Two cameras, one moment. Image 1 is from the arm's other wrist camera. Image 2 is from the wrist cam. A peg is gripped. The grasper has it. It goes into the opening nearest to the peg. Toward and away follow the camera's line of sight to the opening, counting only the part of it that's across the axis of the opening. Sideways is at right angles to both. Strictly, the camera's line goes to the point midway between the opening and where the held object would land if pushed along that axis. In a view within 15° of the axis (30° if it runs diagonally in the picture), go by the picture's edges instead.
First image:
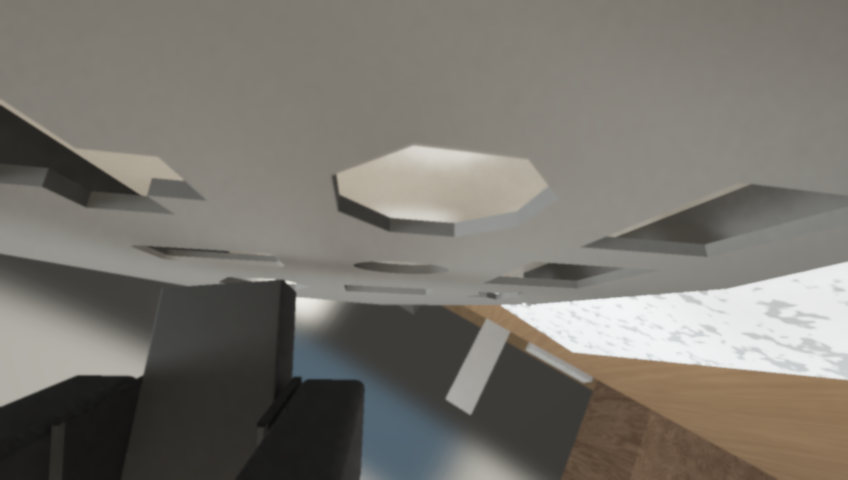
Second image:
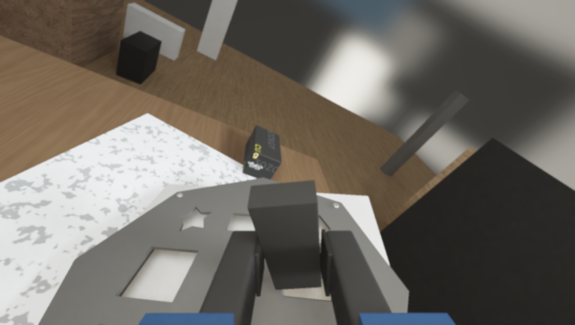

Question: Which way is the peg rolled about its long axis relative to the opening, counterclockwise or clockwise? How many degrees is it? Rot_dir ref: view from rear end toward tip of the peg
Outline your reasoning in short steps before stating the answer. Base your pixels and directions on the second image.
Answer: Across its tip, its midline runs from (275, 279) to (320, 276)
Matched to the opening, that would run from (275, 276) to (320, 278)
So it's rolled about 6° counterclockwise
So: 6 degrees counterclockwise
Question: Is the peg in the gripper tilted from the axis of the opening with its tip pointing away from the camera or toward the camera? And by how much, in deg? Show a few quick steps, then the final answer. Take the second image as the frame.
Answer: Tip at (297, 277)
50 mm back along its center line: (287, 223)
If it were straight, that would be at (300, 210)
The difference has a component of 12.3 px toward the camera
At about 1.64 px/mm, that's 12.3 / 1.64 = 7.5 mm
Its rear end leans asin(7.5 / 50) = 9° that way, so its tip points away from the camera
So: 9 degrees away
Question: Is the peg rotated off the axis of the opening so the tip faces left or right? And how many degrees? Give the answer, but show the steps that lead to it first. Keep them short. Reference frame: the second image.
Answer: Tip at (297, 277)
50 mm back along its center line: (287, 223)
If it were straight, that would be at (300, 210)
The difference has a component of 11.1 px left
At about 2.29 px/mm, that's 11.1 / 2.29 = 4.8 mm
Its rear end leans asin(4.8 / 50) = 6° that way, so its tip points right
So: 6 degrees right
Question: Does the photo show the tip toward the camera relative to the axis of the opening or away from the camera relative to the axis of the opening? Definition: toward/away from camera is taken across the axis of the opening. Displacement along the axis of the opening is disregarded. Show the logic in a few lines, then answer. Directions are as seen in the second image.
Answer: The second image: tip at (297, 277), opening at (307, 285)
The first image: tip at (234, 290), opening at (215, 257)
Let g be the gap along the axis, d the offset away from the second image's camera, and s the offset to the right in the second image
s ≈ -5.8 mm
In the second image it looks 3.1 mm out along the axis: 0.52 g + 0.85 d + 0.03 s = 3.1
In the first image it looks 7.2 mm out along the axis: 0.98 g + 0.17 d + 0.07 s = 7.2
Solving: g = 7.9 mm, d = -1.0 mm
So: toward
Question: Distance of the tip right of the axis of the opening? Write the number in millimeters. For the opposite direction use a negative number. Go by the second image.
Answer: -5.8
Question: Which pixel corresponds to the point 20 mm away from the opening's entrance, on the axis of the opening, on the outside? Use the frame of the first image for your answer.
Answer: (197, 344)
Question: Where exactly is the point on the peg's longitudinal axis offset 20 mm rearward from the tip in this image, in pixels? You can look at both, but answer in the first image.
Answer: (222, 383)
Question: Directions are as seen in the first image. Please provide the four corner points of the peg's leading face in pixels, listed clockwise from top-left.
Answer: (160, 287), (283, 279), (297, 293), (190, 301)
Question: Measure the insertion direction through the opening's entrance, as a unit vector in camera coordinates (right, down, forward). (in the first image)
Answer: [0.02, -0.96, 0.28]
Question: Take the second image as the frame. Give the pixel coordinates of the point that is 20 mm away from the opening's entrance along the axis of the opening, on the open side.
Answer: (309, 263)
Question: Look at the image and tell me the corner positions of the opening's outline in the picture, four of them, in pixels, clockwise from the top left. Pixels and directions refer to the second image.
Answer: (285, 272), (330, 276), (332, 299), (283, 294)
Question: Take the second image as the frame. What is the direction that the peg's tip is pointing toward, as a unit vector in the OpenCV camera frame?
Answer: [0.11, 0.77, 0.62]
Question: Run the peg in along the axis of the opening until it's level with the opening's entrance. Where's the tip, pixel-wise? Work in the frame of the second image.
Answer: (297, 285)
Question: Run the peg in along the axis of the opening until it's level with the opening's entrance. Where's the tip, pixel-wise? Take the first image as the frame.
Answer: (240, 257)
